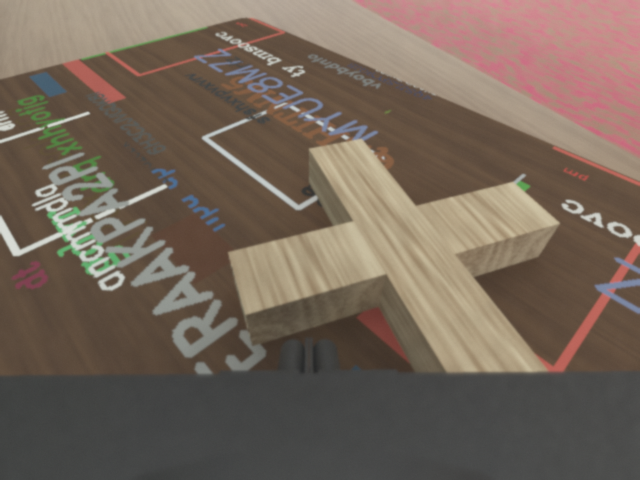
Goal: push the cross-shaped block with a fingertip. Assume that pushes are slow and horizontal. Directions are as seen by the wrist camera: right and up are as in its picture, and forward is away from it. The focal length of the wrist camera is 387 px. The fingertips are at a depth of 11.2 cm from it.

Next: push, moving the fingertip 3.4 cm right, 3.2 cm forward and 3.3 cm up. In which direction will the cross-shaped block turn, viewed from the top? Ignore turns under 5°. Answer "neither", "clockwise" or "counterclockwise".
neither
